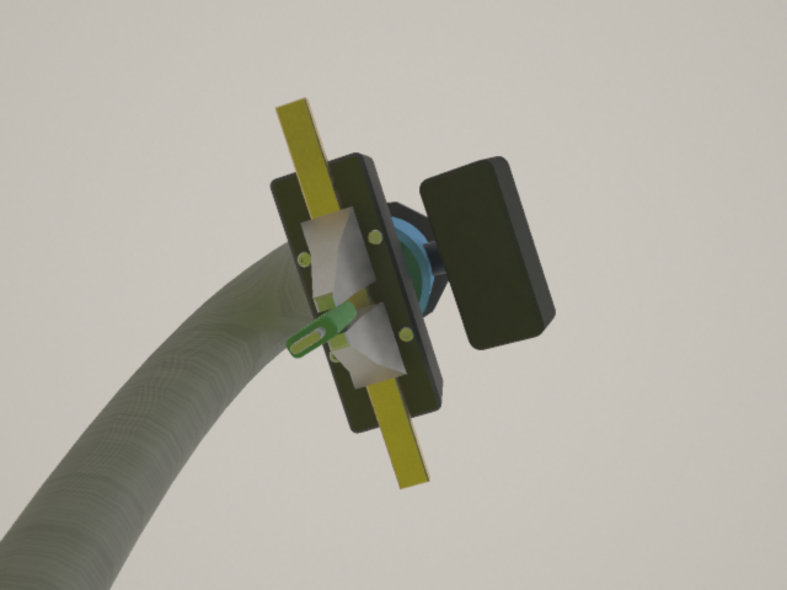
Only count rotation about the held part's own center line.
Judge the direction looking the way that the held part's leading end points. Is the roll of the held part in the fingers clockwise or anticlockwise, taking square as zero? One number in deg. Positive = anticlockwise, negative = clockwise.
-15

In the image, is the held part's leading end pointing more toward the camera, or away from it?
Toward

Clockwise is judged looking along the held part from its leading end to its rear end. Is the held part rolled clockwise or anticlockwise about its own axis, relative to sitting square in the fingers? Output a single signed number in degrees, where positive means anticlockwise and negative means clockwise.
15
